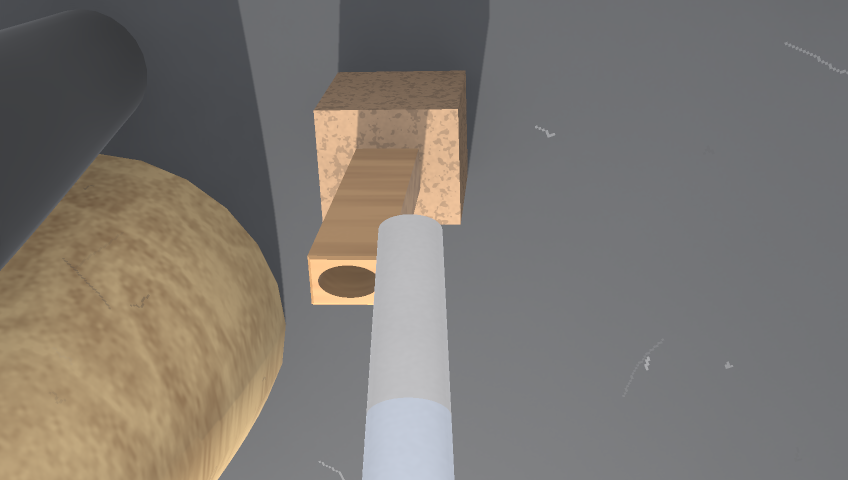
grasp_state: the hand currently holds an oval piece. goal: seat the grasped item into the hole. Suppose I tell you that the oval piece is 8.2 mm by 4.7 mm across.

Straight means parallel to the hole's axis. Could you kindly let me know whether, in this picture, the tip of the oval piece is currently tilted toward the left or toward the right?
The tip is tilted toward the left.

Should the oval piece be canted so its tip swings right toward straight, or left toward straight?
Right

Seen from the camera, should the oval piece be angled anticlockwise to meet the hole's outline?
Yes

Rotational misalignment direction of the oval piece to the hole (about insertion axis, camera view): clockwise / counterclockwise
clockwise

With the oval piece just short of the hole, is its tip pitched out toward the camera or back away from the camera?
Out toward the camera

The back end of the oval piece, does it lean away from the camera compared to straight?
Yes

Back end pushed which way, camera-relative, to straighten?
Toward the camera.

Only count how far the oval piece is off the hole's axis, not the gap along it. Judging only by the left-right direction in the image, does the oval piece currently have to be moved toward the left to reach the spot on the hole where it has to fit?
Yes

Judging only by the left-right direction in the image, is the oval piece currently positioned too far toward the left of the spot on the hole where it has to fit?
No

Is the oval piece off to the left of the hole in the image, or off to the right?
It's off to the right.

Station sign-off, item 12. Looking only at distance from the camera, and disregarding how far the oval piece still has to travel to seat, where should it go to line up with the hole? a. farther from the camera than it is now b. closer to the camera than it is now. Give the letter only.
a

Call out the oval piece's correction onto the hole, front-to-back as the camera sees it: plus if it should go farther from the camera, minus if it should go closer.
+11.0 mm

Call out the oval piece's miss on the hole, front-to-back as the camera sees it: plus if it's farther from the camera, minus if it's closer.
-11.0 mm
